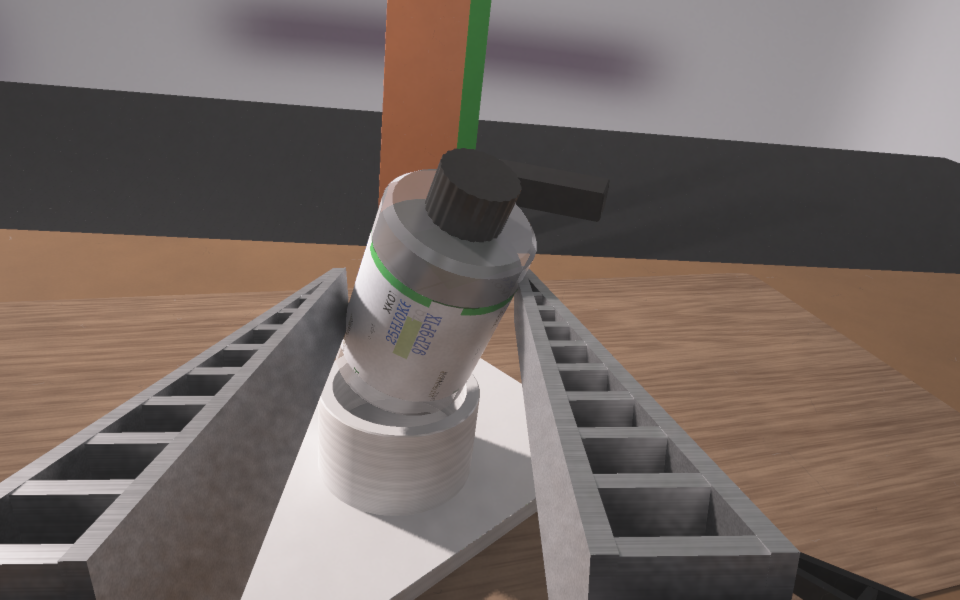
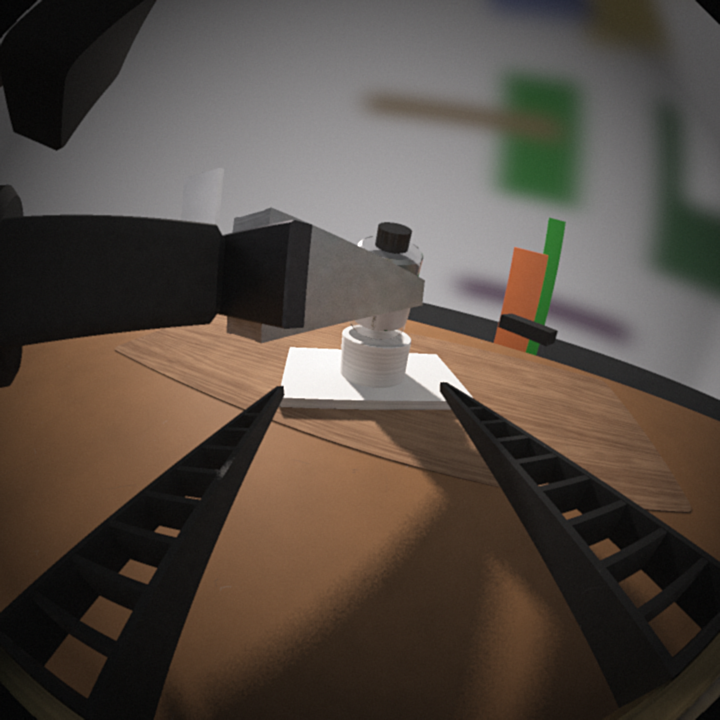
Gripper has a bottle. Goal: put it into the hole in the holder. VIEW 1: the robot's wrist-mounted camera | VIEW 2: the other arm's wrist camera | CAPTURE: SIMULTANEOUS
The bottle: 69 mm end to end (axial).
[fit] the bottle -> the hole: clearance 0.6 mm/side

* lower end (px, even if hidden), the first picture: [400, 363]
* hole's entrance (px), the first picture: [400, 385]
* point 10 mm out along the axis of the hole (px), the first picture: [402, 357]
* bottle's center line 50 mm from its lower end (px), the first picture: [454, 236]
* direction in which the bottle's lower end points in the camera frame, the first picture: [-0.34, 0.68, 0.65]
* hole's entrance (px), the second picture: [377, 334]
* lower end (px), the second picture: [376, 322]
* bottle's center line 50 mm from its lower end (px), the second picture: [389, 257]
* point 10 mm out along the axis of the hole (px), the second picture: [378, 321]
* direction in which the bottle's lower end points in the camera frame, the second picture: [-0.13, 0.71, 0.70]
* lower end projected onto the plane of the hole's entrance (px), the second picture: [375, 335]
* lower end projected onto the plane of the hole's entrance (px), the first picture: [399, 389]
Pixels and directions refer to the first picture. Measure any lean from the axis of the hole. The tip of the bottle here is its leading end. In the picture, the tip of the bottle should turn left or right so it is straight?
right
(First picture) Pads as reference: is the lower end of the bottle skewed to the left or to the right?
left
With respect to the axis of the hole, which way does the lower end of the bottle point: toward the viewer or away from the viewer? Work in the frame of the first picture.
away
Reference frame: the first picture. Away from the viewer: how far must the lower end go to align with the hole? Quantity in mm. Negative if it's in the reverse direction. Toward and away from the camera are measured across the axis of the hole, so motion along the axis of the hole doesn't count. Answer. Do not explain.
2
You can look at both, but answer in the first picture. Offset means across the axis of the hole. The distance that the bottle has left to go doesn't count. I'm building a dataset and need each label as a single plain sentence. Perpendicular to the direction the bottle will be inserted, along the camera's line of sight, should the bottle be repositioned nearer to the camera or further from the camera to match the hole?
It should be repositioned further from the camera.
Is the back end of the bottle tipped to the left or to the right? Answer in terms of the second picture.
right
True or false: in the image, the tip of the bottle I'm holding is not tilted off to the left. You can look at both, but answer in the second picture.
False
